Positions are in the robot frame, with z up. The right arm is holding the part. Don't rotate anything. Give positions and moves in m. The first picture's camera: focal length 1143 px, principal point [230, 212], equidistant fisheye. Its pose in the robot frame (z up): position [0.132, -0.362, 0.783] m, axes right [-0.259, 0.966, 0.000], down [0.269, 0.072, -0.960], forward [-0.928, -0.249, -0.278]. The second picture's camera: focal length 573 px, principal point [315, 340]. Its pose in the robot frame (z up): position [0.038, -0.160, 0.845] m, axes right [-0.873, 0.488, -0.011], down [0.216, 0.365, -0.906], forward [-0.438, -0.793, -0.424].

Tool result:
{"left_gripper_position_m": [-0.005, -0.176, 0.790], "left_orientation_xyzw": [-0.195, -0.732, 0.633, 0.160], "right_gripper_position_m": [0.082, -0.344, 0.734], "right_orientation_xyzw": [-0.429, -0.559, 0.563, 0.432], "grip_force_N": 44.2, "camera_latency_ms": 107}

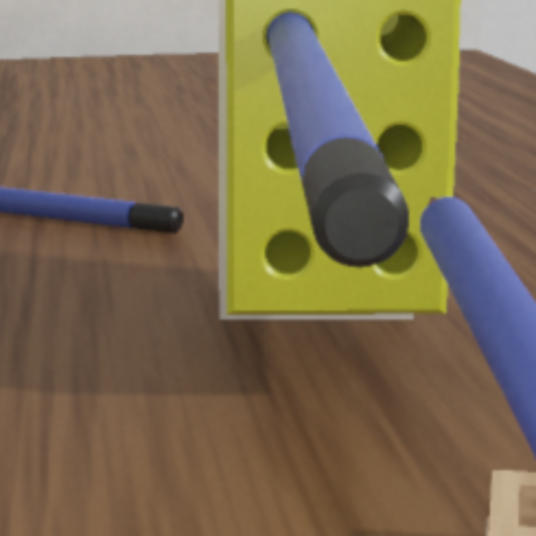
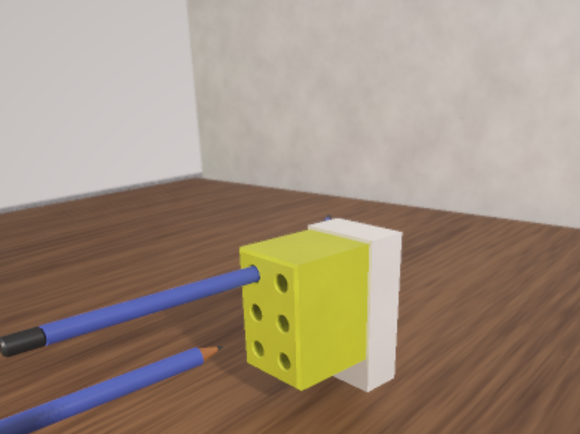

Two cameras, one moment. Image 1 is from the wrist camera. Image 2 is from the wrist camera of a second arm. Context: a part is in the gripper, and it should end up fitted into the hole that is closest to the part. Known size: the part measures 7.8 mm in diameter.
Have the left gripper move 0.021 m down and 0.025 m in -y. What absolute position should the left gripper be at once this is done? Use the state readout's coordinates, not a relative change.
[-0.005, -0.201, 0.769]

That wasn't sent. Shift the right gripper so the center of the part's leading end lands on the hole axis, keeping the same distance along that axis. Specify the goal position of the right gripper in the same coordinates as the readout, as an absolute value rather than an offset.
[0.082, -0.344, 0.734]
